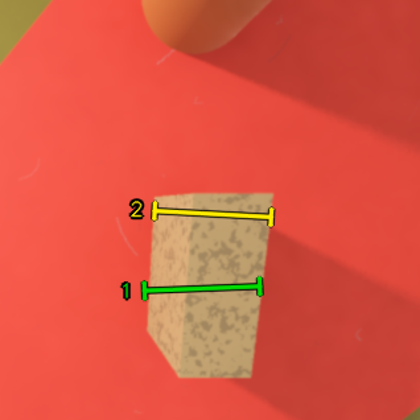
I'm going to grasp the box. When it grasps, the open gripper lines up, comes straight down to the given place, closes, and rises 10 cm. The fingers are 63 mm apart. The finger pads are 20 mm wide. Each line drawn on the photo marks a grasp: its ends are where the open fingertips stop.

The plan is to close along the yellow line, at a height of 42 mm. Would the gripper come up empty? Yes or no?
No
